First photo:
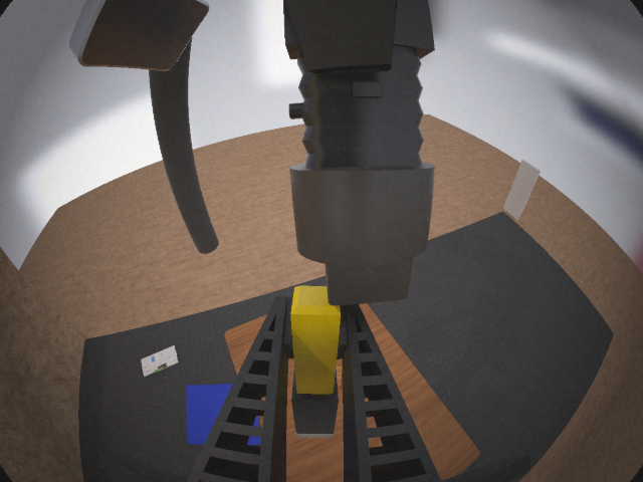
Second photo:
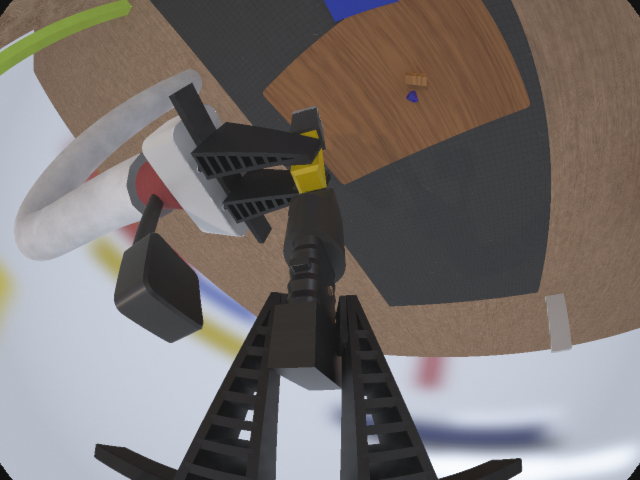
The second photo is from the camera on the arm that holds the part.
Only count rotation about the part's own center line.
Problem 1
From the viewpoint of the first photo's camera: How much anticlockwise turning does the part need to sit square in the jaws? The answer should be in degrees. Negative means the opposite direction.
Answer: -18.1
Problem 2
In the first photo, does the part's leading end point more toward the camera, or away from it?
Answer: Away
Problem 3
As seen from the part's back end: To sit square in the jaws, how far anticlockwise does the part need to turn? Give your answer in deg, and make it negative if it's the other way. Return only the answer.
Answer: -18.1
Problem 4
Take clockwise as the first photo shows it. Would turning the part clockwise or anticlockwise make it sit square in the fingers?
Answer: Clockwise
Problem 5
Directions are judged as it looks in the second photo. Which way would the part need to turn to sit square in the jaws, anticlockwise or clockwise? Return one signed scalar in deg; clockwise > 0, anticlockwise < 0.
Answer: 18.1
